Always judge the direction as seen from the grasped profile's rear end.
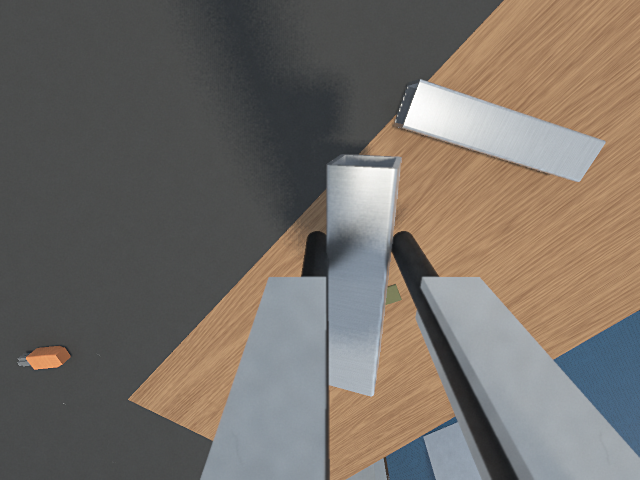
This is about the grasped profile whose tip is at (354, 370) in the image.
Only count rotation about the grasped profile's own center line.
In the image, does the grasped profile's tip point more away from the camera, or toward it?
Away
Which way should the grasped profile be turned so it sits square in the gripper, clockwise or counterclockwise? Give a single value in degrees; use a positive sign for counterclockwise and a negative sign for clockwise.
17
